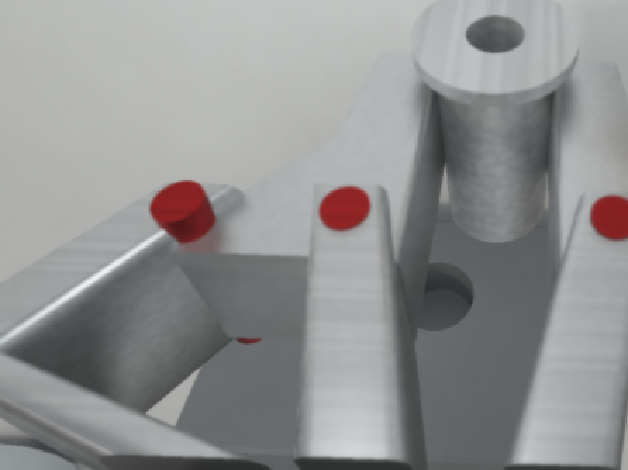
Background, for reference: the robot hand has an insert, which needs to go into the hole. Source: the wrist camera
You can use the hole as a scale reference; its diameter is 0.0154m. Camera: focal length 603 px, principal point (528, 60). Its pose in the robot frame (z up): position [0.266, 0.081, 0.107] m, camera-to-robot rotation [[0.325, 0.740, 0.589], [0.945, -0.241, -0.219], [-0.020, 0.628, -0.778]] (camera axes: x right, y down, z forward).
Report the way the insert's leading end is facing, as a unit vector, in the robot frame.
[0.93, -0.35, -0.05]
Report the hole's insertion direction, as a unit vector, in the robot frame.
[0.92, -0.39, 0.00]
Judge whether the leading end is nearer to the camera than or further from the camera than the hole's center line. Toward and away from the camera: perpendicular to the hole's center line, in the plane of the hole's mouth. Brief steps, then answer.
Leading end at (497, 200), hole at (436, 295)
Gap along the axis ≈ 44.9 mm
Pushed straight in, it lands at (489, 343)
Its miss has a component of 50.3 px nearer to the camera
Scale that way ≈ 4.72 px/mm
Offset = 50.3 / 4.72 = 10.7 mm
Answer: Nearer
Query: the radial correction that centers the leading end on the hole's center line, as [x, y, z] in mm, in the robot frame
[-4.5, -10.7, -9.5]
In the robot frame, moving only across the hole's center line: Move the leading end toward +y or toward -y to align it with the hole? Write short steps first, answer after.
Move to the right ≈ -10.6 mm, along [0.39, 0.92, -0.10]
Move further from the camera ≈ 10.7 mm, along [-0.04, -0.10, -0.99]
y: -10.6 × 0.92 + 10.7 × -0.1 = -10.8 mm
Answer: -y
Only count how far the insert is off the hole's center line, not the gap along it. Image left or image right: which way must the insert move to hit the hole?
Image left
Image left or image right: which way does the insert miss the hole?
Image right
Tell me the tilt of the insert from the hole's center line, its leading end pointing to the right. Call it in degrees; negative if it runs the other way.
3
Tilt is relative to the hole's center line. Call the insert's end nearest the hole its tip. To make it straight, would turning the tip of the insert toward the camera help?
Yes
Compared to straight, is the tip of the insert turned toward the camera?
No
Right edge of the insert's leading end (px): (544, 197)
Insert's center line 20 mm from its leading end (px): (496, 108)
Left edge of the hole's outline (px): (399, 296)
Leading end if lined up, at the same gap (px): (429, 148)
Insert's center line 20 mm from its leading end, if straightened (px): (503, 103)
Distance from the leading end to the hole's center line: 15.0 mm
